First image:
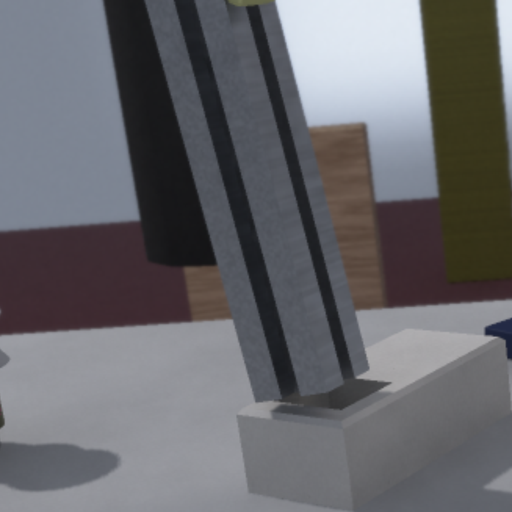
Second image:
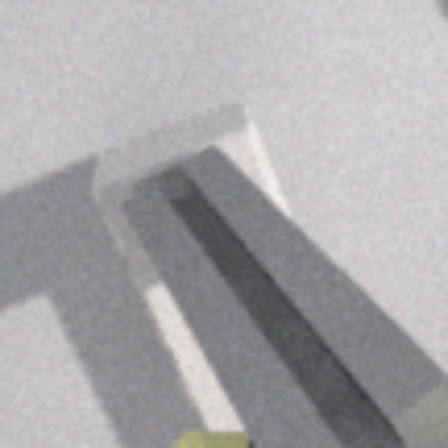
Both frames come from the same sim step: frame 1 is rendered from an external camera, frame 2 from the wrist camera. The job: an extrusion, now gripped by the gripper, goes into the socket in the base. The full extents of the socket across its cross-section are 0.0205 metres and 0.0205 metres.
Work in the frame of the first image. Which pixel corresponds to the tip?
(313, 386)
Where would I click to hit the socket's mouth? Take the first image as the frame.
(333, 391)
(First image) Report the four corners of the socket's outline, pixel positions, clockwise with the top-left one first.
(272, 401), (326, 374), (393, 382), (341, 410)
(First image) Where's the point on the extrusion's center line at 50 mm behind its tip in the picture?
(257, 174)
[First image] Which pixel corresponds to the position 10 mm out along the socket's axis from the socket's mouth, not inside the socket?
(328, 351)
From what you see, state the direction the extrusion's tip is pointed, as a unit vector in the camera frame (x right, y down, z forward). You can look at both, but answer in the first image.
[0.23, 0.95, 0.22]
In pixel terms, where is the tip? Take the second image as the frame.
(195, 216)
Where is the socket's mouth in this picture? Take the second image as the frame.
(210, 241)
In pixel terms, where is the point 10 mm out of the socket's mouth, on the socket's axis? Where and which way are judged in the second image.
(212, 261)
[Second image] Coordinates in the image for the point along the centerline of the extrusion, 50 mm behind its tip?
(269, 315)
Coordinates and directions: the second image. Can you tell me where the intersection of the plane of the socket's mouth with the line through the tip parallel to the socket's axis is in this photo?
(194, 209)
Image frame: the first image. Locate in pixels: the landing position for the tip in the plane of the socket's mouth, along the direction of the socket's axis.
(315, 401)
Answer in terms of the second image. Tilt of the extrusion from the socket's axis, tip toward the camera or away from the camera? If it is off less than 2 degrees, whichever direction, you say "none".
none
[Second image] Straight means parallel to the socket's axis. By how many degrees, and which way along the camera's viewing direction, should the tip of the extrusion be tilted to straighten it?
2° toward the camera
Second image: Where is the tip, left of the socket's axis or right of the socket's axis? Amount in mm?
Left, 2 mm
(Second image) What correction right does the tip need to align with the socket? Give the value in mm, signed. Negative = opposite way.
2
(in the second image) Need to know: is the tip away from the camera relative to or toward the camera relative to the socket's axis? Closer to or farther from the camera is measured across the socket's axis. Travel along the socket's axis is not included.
Toward
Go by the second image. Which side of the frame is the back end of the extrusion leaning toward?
Right
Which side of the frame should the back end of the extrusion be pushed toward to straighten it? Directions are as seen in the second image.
Left
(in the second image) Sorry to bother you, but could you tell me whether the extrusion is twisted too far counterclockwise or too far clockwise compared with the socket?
Counterclockwise
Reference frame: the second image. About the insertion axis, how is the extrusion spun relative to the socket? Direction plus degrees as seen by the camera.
CCW 9°
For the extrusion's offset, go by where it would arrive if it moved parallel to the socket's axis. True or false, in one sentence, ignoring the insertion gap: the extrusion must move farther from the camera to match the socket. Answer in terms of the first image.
True, it must move farther from the camera.
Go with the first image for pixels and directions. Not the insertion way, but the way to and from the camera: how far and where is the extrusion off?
6 mm too close to the camera
